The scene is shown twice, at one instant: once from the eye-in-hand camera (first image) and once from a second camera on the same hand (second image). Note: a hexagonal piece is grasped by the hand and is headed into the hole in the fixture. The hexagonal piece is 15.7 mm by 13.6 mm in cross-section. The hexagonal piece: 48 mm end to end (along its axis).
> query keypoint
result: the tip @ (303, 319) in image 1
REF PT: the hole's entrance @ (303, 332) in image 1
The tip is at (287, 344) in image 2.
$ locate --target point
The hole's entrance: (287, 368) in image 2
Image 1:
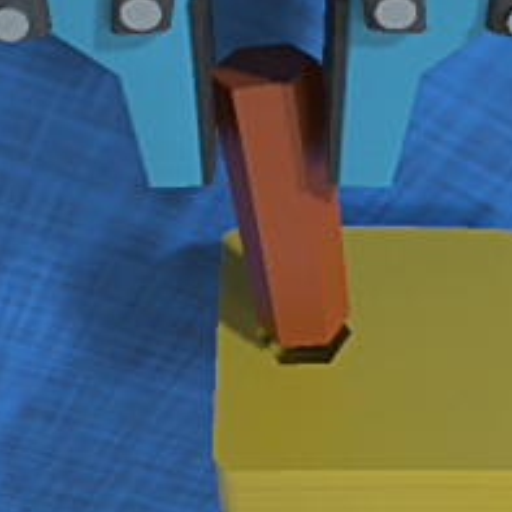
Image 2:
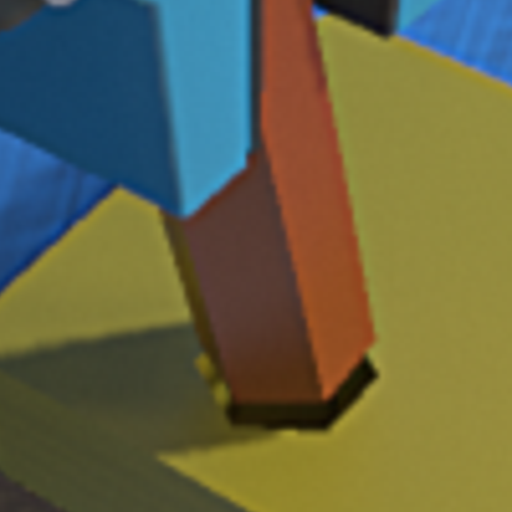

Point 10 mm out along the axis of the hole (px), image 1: (303, 292)
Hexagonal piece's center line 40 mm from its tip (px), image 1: (271, 114)
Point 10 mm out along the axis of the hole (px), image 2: (286, 291)
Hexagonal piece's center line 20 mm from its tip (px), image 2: (248, 185)
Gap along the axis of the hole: 3.3 mm
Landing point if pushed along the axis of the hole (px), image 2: (287, 368)
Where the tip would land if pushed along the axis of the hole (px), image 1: (303, 332)
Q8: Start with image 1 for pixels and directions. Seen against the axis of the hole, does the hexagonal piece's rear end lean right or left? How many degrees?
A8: Left, 6°
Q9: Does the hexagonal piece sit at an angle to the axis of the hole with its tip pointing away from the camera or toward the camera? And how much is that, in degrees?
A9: Toward, 6°
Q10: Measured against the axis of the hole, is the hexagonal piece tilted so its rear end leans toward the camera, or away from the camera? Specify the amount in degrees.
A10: Away, 6°
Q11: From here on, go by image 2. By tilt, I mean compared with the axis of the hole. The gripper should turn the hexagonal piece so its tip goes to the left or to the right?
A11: So the tip goes to the left.
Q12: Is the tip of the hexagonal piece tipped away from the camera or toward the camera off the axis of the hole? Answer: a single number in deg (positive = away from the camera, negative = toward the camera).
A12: +1
